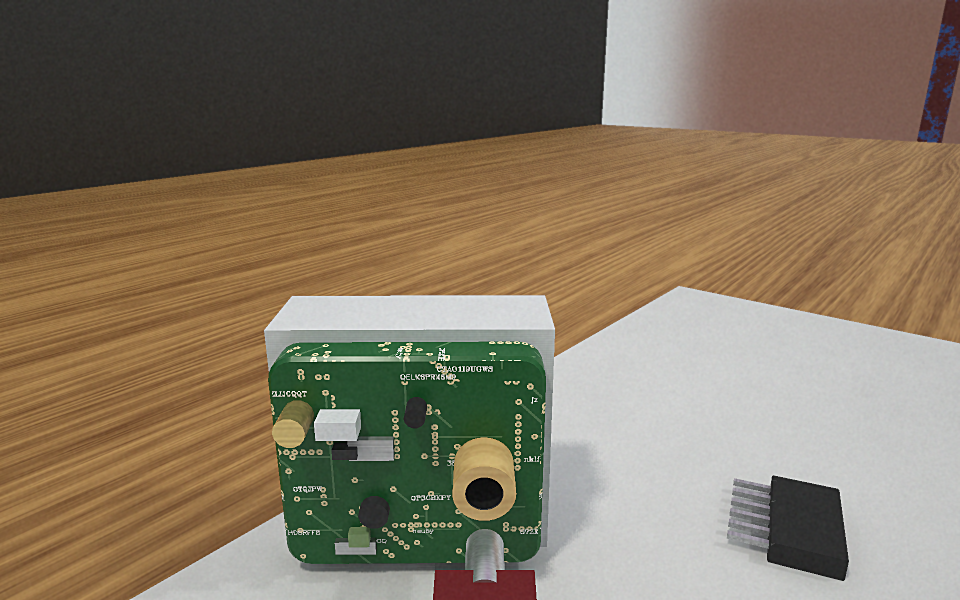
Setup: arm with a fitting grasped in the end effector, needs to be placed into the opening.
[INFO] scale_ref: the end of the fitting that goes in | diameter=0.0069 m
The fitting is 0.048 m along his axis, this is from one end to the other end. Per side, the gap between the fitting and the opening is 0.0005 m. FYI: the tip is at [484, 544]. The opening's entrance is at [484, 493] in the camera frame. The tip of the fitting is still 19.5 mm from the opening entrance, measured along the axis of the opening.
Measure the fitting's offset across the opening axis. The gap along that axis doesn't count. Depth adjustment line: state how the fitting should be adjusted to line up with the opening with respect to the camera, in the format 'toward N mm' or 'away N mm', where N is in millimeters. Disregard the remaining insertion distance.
away 2.9 mm
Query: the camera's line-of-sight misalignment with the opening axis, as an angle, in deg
35
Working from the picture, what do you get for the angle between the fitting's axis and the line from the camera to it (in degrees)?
37
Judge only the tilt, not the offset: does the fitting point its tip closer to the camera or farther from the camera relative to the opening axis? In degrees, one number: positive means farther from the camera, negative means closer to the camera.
2
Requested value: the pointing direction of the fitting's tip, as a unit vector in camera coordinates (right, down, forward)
[0.00, -0.29, 0.96]
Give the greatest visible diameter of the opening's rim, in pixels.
37
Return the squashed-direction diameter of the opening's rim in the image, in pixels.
31
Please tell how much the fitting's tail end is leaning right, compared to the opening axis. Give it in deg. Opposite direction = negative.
-1
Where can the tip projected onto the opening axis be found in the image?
[485, 556]
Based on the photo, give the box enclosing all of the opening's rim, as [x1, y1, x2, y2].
[466, 478, 502, 509]
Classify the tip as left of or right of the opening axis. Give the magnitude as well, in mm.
0.1 mm left
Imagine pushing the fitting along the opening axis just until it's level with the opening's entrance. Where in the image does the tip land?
[483, 482]
